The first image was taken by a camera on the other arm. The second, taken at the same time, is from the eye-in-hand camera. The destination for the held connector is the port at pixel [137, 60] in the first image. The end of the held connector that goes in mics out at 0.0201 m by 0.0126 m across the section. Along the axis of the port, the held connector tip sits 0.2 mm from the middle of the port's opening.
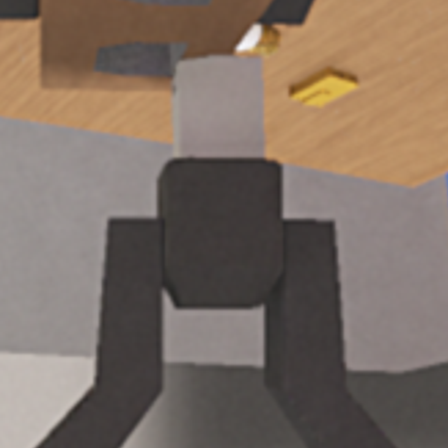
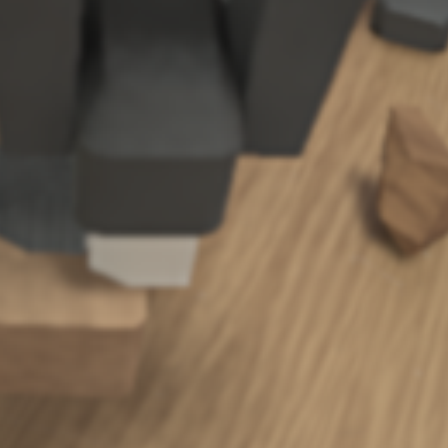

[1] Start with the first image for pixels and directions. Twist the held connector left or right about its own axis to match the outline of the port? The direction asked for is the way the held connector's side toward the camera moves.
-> right
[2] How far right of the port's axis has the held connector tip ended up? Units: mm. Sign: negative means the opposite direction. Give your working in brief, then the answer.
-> Leading end at (213, 71), port at (137, 60)
Gap along the axis ≈ 0.2 mm
Pushed straight in, it lands at (213, 69)
Its miss has a component of 75.8 px right
Scale that way ≈ 6.3 px/mm
Offset = 75.8 / 6.3 = 12.0 mm
=> +12.0
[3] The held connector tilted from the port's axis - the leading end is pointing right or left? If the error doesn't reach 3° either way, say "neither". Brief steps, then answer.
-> Leading end at (213, 71)
30 mm back along its center line: (216, 257)
If it were straight, that would be at (217, 257)
The difference has a component of 1.5 px left
At about 6.3 px/mm, that's 1.5 / 6.3 = 0.2 mm
Its back end leans asin(0.2 / 30) = 0° that way
=> neither
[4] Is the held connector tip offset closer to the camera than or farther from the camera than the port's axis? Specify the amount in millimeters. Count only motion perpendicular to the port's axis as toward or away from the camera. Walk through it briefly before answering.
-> The first image: leading end at (213, 71), port at (137, 60)
The second image: leading end at (135, 222), port at (39, 189)
Let g be the gap along the axis, d the offset away from the first image's camera, and s the offset to the right in the first image
s ≈ 12.0 mm
In the first image it looks 1.8 mm out along the axis: 0.97 g + 0.26 d - 0.01 s = 1.8
In the second image it looks -4.1 mm out along the axis: 0.59 g - 0.8 d + 0.1 s = -4.1
Solving: g = 0.2 mm, d = 6.8 mm
=> 6.8 mm farther
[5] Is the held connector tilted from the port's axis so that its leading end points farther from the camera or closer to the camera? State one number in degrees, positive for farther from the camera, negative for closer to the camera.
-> 0
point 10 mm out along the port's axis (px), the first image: (138, 123)
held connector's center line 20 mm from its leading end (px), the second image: (146, 128)
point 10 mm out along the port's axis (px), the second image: (39, 143)
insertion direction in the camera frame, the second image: [0.01, 0.42, 0.91]
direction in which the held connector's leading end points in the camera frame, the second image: [0.02, 0.41, 0.91]
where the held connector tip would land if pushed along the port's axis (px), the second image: (135, 223)
